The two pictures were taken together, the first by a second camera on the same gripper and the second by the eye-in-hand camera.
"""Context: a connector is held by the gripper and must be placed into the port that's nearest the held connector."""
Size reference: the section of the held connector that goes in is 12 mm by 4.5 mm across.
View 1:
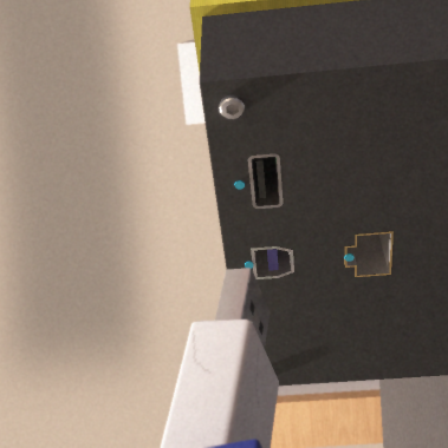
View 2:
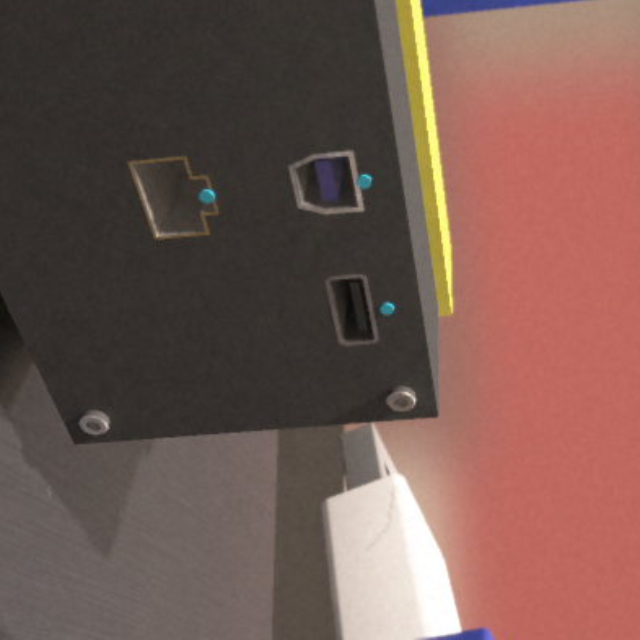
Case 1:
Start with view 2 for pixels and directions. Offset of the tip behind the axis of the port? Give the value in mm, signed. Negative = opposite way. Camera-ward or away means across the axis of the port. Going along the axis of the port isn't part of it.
-0.8
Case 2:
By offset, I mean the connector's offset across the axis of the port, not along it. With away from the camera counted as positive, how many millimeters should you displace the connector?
0.8 mm
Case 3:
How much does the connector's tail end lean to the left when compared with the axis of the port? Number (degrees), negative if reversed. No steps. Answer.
-10
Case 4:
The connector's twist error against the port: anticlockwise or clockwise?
The twist error is anticlockwise.
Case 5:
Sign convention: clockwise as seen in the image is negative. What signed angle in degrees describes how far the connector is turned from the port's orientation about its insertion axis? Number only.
11
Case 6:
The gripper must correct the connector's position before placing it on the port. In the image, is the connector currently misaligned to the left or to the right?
To the right
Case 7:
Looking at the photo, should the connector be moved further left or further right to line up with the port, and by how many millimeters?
Further left, 4.4 mm
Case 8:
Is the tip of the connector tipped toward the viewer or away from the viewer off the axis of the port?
away
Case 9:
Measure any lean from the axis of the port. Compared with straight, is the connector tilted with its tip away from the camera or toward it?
It's tilted with its tip away from the camera.
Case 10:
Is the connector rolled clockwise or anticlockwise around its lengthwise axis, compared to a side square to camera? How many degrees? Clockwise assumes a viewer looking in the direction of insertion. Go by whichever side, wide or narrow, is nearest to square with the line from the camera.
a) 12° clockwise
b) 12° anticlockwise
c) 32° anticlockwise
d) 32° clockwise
b
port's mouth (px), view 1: [265, 182]
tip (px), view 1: [248, 290]
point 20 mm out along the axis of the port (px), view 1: [271, 251]
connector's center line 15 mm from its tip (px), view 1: [234, 368]
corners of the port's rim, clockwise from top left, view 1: [251, 158], [276, 156], [279, 204], [255, 206]
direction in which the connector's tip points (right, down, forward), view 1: [0.19, -0.66, 0.73]
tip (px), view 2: [371, 459]
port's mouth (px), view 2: [352, 310]
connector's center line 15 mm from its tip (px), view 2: [388, 551]
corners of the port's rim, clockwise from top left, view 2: [329, 280], [362, 277], [374, 340], [343, 342]
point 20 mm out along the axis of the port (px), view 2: [342, 407]
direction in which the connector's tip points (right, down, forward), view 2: [-0.17, -0.51, 0.84]
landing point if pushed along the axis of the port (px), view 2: [381, 309]
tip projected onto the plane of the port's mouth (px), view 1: [243, 183]
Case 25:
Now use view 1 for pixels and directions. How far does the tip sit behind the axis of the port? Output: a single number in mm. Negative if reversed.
0.0
